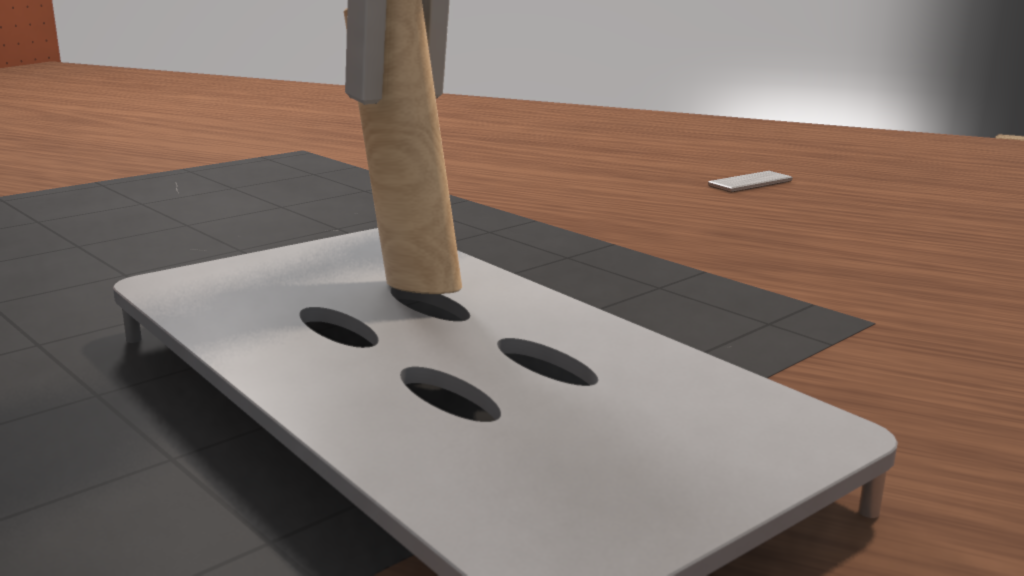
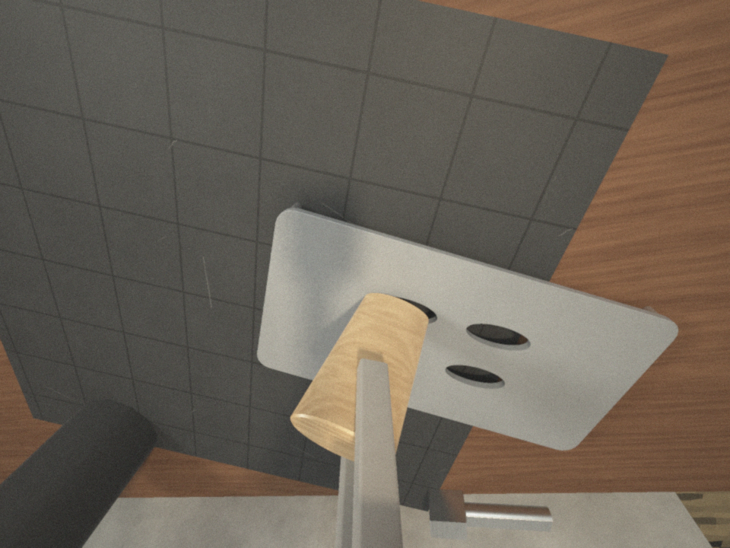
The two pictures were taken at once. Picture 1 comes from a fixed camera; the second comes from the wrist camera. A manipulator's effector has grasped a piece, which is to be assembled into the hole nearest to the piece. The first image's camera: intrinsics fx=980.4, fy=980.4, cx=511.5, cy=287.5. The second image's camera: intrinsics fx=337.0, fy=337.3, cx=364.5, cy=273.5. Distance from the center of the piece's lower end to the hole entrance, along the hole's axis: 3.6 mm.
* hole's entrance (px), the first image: (429, 302)
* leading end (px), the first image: (423, 286)
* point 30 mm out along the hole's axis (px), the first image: (427, 212)
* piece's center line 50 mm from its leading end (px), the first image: (400, 131)
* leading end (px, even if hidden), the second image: (396, 308)
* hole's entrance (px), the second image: (404, 310)
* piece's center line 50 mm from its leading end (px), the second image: (371, 366)
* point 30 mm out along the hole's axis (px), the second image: (404, 343)
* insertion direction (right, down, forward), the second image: [0.12, -0.46, 0.88]
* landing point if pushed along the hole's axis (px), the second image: (396, 305)
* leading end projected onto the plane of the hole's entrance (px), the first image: (423, 296)
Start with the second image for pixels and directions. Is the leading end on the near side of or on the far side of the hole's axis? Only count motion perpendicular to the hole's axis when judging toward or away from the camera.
near side
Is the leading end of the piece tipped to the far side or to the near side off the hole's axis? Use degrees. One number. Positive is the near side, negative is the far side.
-1
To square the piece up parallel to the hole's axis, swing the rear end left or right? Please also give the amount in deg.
right, 11 degrees
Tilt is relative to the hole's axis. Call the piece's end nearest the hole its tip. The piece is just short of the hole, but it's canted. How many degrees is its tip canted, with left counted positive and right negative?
-11°
